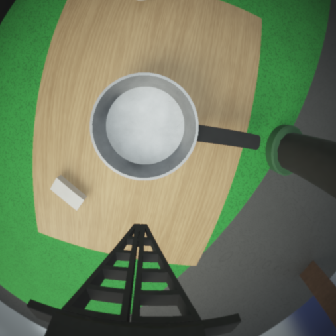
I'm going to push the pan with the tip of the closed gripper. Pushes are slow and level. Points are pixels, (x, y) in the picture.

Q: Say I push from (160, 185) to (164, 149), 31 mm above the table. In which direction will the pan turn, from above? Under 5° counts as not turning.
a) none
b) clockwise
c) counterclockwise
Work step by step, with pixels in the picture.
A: In the picture, it goes mostly up.
The center of mass is at (149, 126).
The push's line passes right of the center of mass.
Pushing up, right of the center of mass, turns it counterclockwise.
Answer: c
